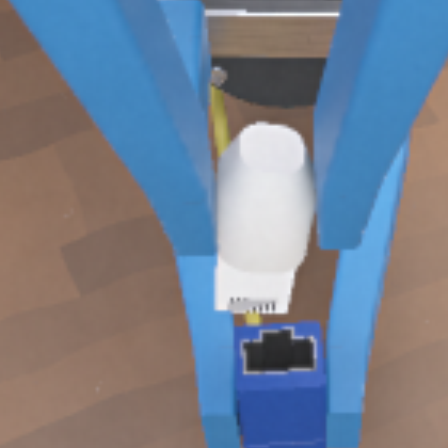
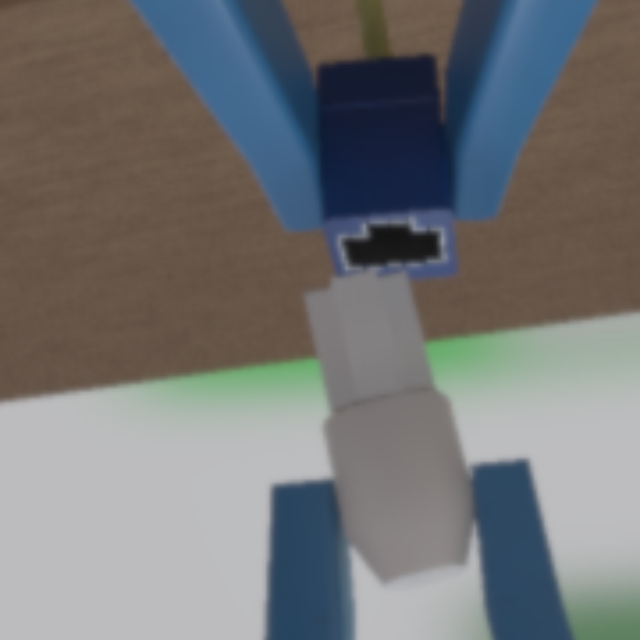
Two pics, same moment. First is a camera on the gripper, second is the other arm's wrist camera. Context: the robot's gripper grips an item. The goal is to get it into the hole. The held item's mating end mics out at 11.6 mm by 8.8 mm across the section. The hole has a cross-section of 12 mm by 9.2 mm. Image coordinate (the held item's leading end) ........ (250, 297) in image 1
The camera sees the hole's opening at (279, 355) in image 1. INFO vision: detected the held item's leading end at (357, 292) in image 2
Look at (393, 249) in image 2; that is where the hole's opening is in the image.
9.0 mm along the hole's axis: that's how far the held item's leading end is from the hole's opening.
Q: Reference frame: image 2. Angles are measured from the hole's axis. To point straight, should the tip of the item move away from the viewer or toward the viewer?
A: away
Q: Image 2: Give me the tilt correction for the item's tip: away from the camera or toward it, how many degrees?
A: Away from the camera, 6°
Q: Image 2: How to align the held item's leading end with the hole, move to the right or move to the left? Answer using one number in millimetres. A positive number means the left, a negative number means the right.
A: -4.5
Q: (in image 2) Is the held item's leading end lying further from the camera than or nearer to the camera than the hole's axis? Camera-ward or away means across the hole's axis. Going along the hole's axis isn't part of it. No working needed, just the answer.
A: Nearer
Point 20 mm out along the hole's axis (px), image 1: (273, 272)
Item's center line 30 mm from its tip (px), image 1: (269, 167)
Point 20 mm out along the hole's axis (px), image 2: (403, 396)
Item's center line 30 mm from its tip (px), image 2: (417, 545)
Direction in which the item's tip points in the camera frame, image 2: [-0.25, -0.93, 0.27]
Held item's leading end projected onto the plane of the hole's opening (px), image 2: (354, 226)
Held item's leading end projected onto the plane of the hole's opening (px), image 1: (254, 332)
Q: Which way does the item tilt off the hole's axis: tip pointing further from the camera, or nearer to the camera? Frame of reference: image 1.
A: Further
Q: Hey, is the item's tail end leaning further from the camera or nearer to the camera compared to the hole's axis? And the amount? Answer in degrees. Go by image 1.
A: Nearer, 7 degrees
